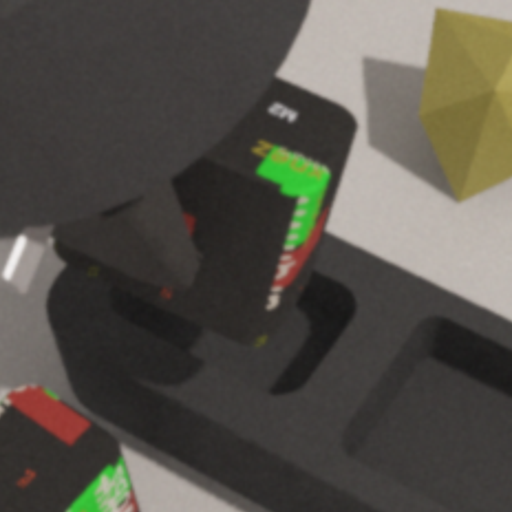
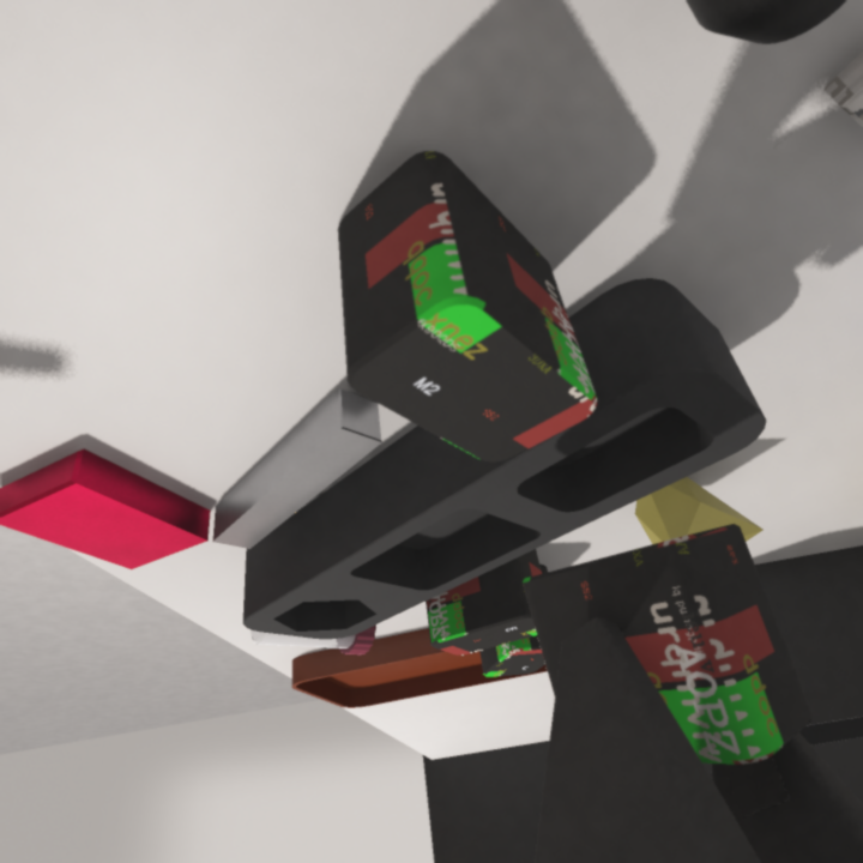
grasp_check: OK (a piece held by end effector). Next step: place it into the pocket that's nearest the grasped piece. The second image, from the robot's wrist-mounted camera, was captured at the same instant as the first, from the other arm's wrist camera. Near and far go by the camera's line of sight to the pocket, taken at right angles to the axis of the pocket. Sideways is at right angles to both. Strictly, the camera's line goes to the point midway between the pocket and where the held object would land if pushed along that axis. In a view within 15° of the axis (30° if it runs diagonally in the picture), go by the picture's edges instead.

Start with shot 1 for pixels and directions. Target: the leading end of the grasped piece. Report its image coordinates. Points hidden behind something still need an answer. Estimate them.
(183, 262)
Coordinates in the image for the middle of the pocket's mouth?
(232, 300)
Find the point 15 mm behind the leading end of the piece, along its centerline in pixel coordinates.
(197, 201)
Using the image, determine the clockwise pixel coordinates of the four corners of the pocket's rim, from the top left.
(179, 203), (368, 296), (289, 405), (96, 304)
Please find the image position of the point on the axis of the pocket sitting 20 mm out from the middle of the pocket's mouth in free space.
(222, 240)
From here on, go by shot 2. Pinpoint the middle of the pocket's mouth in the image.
(612, 466)
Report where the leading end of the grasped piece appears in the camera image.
(623, 552)
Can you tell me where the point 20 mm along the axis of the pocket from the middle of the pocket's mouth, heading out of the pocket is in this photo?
(637, 540)
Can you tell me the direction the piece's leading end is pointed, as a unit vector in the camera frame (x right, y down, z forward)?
[-0.24, -0.93, 0.27]
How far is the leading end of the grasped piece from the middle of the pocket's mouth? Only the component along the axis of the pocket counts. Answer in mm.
25 mm
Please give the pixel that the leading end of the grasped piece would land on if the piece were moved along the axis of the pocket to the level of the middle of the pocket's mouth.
(591, 452)
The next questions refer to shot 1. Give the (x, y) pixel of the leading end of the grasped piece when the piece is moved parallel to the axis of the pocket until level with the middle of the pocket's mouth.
(198, 338)
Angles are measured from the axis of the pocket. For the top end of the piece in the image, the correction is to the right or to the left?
left
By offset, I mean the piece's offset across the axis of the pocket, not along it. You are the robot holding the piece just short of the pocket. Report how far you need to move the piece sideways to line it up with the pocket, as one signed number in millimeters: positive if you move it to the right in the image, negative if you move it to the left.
+8 mm
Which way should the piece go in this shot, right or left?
It should go right.
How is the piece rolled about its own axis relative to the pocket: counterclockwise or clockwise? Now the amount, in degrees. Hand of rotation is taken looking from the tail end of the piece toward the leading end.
9.6° counterclockwise
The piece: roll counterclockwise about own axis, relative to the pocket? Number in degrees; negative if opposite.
9.6
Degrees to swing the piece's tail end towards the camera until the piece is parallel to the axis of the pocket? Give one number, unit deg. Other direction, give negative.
7.9
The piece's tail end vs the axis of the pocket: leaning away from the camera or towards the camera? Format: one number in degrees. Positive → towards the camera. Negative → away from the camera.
-7.9
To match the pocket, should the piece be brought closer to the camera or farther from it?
Farther
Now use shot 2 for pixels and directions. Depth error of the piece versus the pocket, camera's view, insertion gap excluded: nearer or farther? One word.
nearer
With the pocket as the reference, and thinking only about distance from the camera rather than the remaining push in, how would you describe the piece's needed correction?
Further from the camera
